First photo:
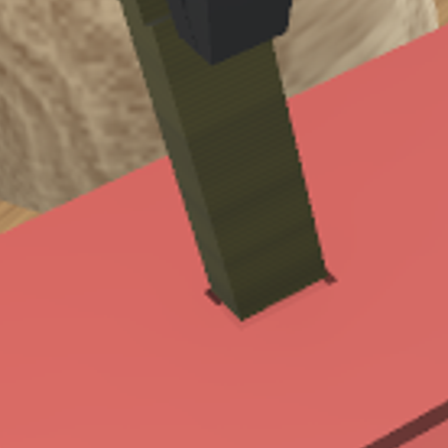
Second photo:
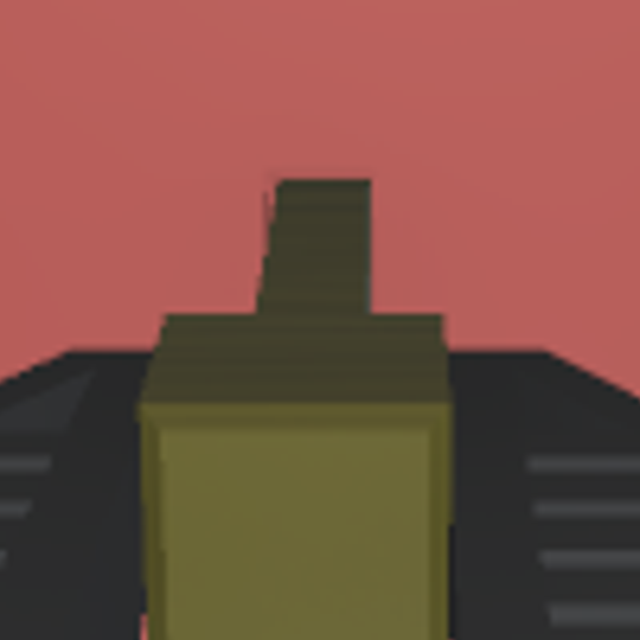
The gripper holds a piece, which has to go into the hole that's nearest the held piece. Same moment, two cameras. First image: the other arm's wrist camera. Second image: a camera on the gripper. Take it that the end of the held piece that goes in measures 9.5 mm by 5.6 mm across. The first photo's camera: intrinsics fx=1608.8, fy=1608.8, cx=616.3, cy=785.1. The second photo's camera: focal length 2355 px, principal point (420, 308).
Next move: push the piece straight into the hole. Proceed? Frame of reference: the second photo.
Yes. It's lined up and straight, so slide it straight in.
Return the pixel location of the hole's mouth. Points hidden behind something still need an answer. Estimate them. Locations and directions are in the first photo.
(270, 286)
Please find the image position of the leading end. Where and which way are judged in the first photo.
(269, 283)
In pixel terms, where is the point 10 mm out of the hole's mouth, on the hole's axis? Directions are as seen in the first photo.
(247, 197)
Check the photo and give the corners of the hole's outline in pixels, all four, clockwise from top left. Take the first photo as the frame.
(203, 291), (300, 243), (337, 280), (240, 330)
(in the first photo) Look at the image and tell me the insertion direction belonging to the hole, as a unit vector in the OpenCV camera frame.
[0.03, 0.53, 0.85]
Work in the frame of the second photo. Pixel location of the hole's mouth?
(321, 252)
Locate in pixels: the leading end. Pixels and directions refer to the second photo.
(324, 253)
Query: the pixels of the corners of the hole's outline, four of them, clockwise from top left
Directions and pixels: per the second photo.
(264, 169), (375, 168), (376, 334), (268, 334)
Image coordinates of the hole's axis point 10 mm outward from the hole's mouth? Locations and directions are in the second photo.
(316, 303)
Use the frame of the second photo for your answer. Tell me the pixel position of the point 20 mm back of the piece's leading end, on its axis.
(314, 359)
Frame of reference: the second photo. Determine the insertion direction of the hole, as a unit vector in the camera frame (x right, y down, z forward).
[-0.01, -0.31, 0.95]
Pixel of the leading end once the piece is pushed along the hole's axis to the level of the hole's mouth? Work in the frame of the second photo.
(324, 253)
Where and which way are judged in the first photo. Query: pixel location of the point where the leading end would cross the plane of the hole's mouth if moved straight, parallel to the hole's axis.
(269, 284)
